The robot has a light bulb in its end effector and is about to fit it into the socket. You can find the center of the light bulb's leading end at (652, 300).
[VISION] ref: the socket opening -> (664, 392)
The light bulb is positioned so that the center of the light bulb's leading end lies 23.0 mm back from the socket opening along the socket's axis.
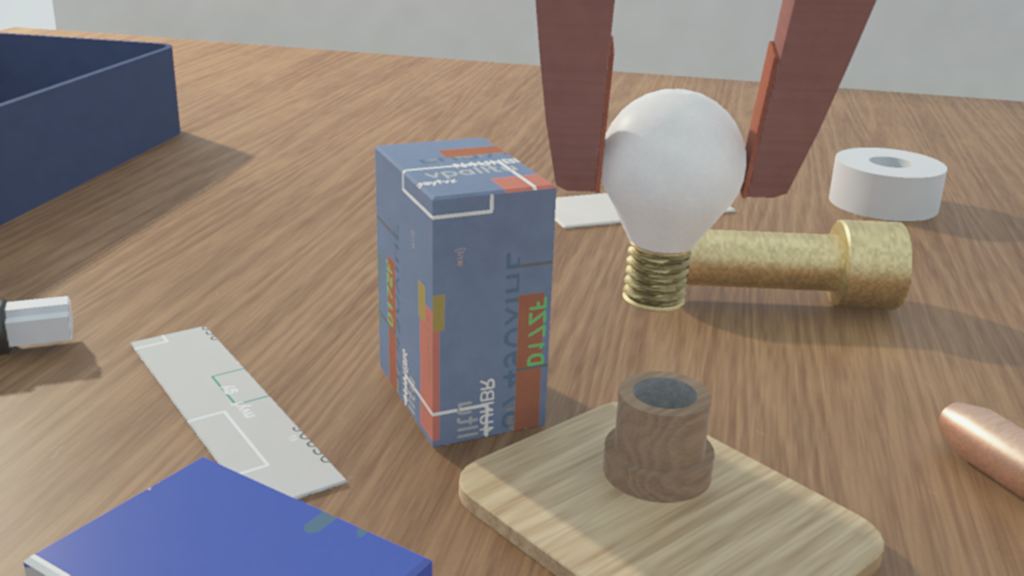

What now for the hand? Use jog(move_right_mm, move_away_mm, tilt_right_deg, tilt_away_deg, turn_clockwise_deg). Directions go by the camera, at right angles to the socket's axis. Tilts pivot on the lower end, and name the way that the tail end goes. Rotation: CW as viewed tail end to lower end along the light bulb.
jog(4.0, 6.7, -3, -1, 0)
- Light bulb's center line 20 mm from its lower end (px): (666, 200)
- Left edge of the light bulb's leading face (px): (622, 296)
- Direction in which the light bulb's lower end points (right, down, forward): [-0.07, 0.92, 0.38]
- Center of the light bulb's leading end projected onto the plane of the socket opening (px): (643, 406)
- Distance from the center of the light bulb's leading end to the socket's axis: 8 mm
